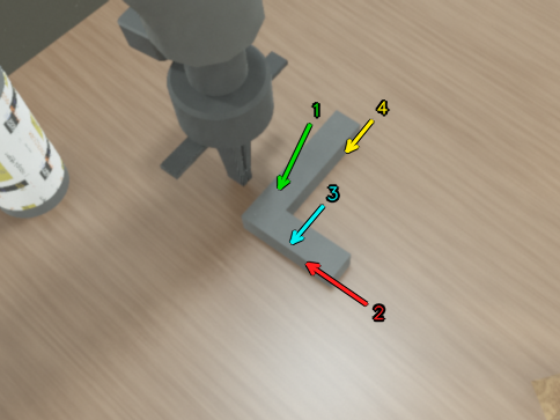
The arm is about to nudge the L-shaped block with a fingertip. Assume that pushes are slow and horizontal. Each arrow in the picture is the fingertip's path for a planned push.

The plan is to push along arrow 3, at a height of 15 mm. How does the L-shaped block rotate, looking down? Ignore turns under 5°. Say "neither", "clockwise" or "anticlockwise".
clockwise
